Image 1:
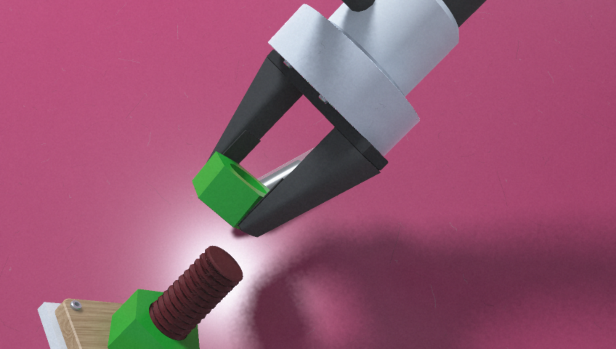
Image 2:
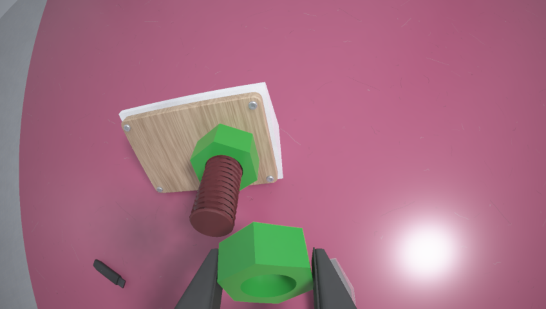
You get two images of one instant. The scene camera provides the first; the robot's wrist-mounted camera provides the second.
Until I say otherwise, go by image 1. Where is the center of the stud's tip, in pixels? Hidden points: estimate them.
(226, 262)
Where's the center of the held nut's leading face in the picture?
(223, 208)
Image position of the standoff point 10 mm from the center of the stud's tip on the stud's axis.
(240, 248)
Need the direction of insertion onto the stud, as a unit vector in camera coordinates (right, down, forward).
[-0.70, 0.71, 0.13]
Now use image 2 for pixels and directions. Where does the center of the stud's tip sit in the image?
(211, 224)
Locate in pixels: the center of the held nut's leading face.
(265, 248)
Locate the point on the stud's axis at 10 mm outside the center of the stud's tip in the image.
(207, 240)
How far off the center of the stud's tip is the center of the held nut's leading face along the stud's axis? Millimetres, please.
12.4 mm
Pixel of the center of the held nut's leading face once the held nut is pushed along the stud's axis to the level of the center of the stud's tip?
(266, 228)
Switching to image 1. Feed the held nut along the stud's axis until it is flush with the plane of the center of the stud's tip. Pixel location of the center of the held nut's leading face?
(208, 224)
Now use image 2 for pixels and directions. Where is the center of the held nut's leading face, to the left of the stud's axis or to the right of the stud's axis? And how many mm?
27.9 mm right
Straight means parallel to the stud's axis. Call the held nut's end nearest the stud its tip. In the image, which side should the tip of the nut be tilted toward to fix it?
Right
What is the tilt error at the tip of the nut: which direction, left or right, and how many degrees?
Left, 6.0°
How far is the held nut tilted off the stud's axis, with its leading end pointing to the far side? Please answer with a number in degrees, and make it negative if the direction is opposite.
1.2
